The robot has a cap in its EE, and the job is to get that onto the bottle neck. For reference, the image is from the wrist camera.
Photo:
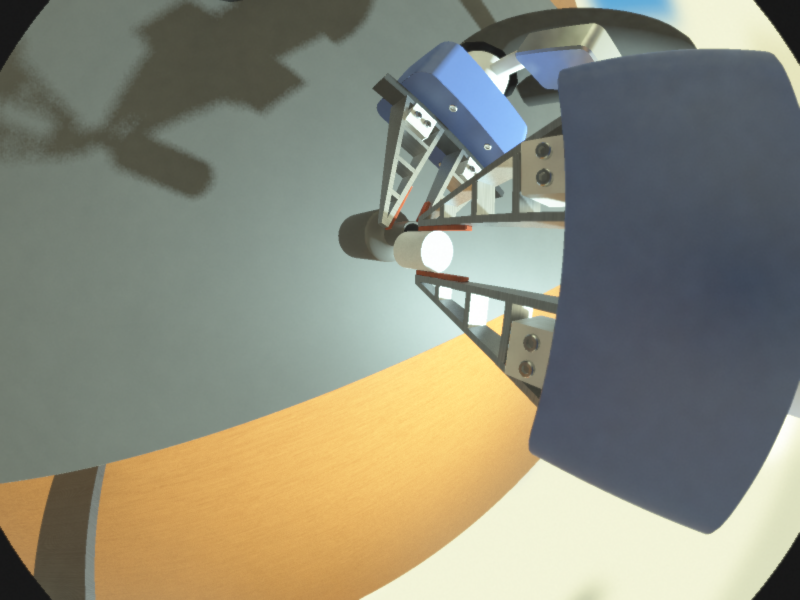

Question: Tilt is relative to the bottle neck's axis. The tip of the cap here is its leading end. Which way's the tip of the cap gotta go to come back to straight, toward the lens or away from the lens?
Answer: Away
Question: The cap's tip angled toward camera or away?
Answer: toward
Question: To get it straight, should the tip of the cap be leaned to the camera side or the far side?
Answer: Lean it 3° to the far side.
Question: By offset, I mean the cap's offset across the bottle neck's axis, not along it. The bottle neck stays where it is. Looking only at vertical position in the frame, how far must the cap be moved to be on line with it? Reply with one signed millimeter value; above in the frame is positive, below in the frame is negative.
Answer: +7.9 mm
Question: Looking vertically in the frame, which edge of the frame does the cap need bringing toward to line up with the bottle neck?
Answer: The top edge
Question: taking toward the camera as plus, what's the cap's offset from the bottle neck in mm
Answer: +2.9 mm
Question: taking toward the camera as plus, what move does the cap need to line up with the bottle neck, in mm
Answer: -2.9 mm
